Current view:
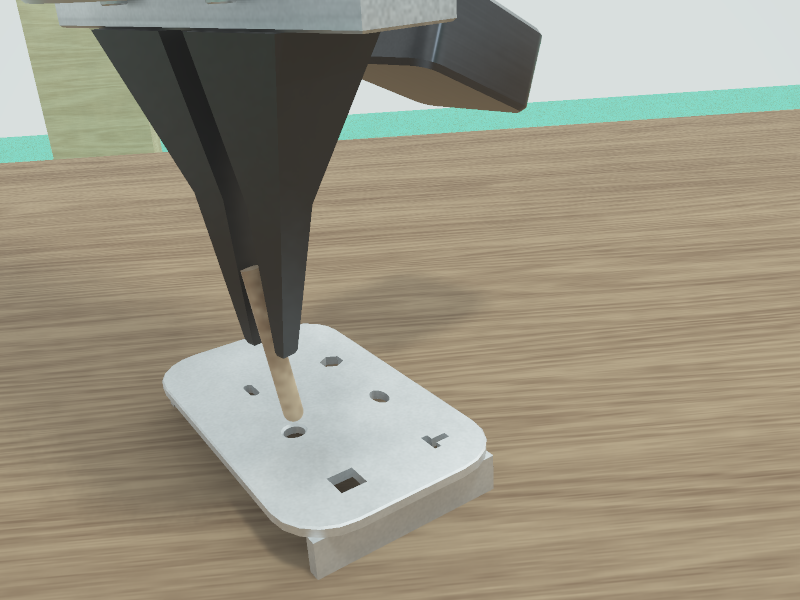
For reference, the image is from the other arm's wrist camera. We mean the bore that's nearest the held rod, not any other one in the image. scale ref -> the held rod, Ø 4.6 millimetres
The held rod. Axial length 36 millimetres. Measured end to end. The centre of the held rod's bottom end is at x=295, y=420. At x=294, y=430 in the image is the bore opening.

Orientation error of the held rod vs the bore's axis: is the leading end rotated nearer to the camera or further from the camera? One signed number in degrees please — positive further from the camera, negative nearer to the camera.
-9
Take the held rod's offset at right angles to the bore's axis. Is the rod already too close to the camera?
Yes
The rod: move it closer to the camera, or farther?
Farther
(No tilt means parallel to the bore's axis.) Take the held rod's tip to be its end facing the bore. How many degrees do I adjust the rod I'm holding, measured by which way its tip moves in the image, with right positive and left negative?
-8°
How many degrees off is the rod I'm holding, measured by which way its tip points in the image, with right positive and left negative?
8°
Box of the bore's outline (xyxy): [283, 424, 305, 436]
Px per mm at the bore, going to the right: 4.4
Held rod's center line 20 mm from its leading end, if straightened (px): x=285, y=341
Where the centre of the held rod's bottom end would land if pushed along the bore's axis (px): x=298, y=437
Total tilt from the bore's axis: 13 deg
